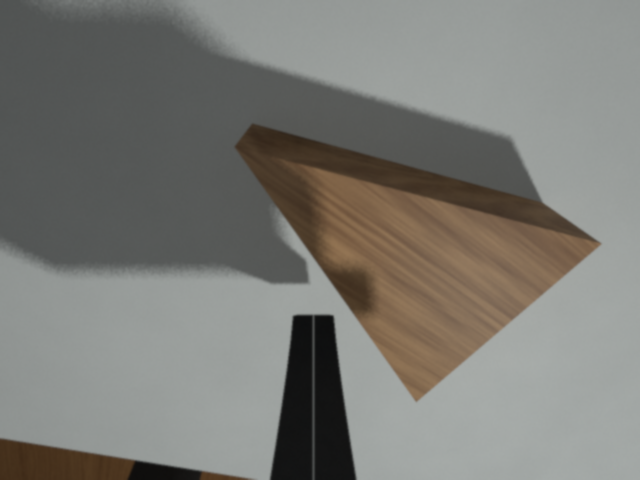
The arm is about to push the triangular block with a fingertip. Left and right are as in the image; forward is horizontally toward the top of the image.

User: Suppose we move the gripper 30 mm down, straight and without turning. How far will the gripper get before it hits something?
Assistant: About 15 mm
